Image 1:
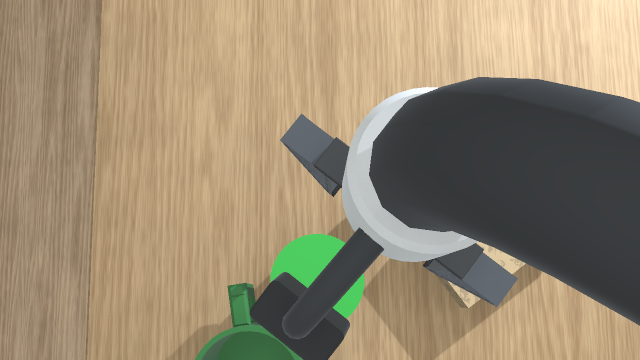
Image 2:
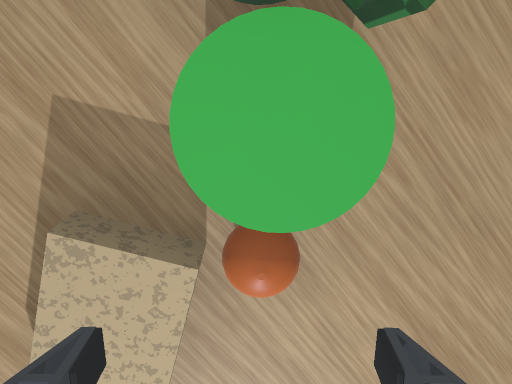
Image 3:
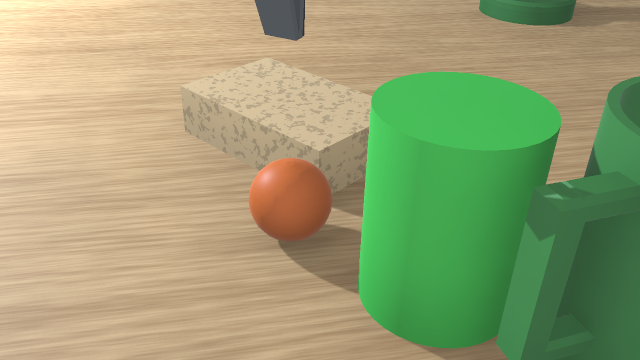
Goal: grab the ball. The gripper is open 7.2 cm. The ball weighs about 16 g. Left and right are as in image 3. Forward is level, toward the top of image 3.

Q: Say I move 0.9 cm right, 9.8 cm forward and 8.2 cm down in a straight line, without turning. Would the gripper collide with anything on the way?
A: Yes
